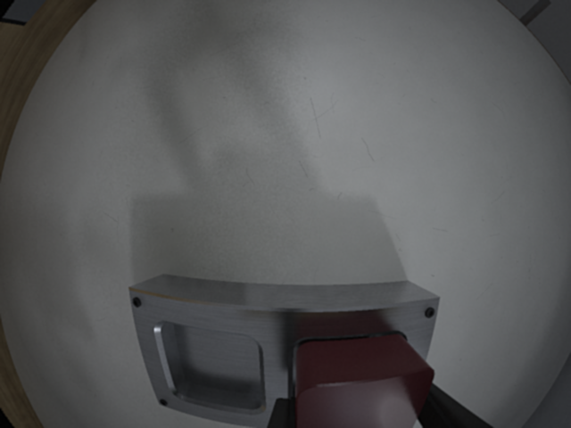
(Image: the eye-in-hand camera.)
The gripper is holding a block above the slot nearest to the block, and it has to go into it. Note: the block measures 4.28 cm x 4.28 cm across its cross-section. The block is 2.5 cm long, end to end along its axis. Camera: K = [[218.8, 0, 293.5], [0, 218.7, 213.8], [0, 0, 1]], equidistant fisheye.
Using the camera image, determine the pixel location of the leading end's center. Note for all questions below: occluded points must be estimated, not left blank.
(349, 380)
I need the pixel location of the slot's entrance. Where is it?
(346, 381)
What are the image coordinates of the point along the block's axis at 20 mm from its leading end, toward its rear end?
(360, 414)
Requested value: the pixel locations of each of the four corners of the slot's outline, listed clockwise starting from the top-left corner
(293, 341), (405, 332), (385, 406), (292, 415)
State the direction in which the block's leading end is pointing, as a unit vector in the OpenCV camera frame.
[0.01, 0.04, 1.00]
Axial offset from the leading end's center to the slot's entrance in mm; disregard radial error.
0.2 mm
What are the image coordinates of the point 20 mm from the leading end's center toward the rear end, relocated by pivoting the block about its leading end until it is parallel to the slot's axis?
(360, 414)
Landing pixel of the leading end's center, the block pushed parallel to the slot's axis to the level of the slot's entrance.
(348, 380)
